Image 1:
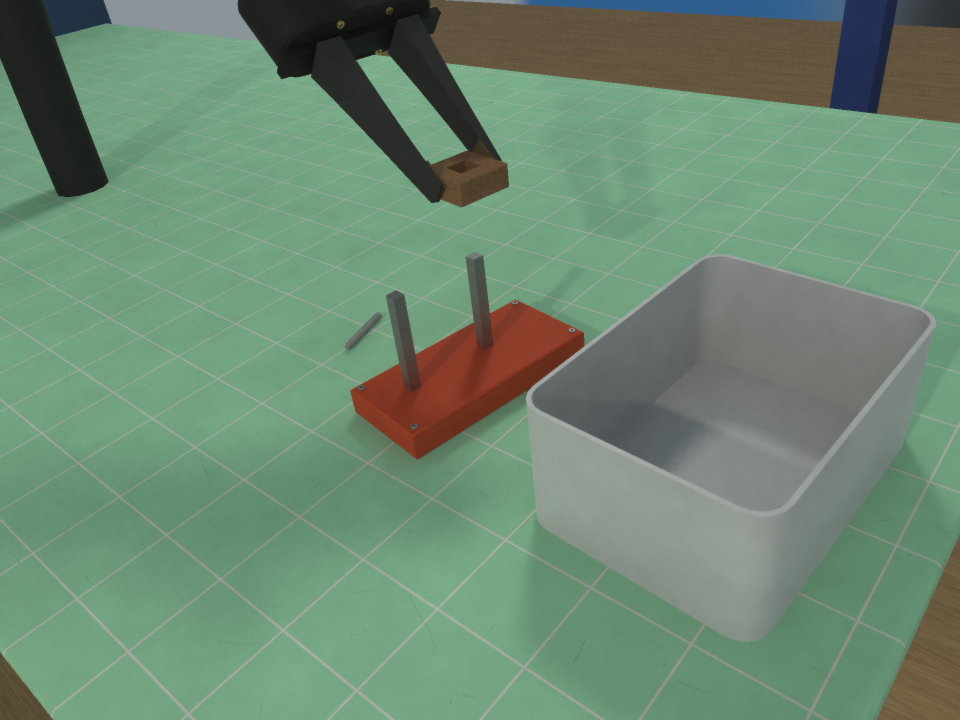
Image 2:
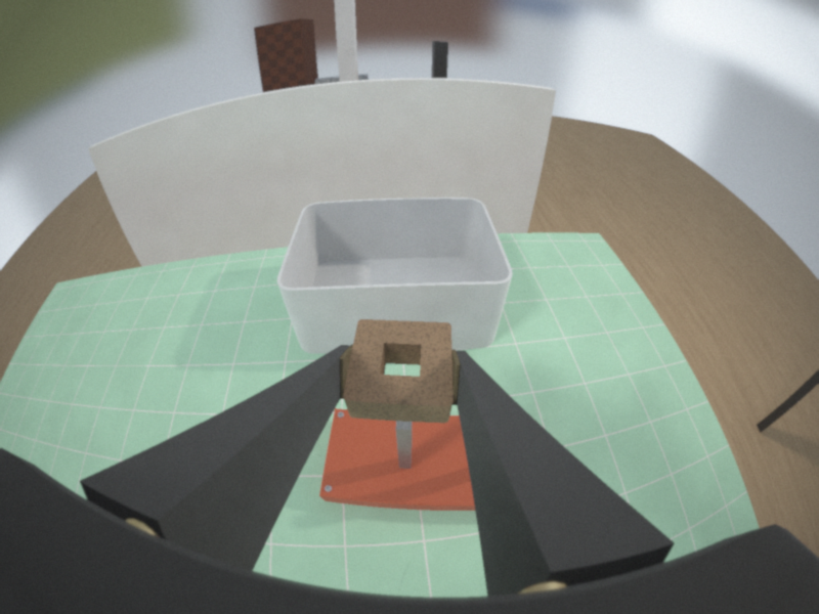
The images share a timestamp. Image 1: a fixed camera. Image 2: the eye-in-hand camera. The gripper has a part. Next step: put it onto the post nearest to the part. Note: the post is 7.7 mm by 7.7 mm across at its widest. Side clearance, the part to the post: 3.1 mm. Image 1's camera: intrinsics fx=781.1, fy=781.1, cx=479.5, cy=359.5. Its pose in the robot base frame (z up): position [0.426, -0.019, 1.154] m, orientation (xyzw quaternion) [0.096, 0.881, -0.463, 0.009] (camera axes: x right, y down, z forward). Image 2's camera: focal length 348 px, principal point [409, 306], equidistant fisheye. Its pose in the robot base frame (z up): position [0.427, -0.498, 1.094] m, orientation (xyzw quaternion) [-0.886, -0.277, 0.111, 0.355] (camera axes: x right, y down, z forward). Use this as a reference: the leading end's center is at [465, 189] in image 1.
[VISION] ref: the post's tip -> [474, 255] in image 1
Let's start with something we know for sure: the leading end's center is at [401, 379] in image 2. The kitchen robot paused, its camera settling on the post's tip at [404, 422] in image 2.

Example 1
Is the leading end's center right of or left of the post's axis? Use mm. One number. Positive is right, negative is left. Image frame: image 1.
0
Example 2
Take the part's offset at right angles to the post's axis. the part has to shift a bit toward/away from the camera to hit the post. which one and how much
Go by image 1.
toward, 1 mm
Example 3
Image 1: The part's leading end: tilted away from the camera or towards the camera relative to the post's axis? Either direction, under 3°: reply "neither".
neither
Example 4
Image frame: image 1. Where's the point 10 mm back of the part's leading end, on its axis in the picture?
[463, 172]
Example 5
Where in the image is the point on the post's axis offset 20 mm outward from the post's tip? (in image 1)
[470, 225]
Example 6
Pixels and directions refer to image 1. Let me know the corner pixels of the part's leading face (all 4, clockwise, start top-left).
[421, 192], [469, 172], [510, 186], [461, 208]
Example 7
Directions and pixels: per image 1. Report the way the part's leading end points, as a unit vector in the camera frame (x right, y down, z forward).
[0.10, 0.82, 0.57]
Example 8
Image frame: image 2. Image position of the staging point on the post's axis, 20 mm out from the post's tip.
[403, 403]
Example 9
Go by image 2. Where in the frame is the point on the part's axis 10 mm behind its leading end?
[401, 364]
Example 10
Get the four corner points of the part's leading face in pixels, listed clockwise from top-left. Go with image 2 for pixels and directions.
[362, 340], [448, 343], [449, 423], [348, 417]
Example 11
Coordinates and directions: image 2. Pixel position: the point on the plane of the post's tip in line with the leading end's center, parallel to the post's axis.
[403, 424]
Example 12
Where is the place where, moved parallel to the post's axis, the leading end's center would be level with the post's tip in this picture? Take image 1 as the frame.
[473, 255]
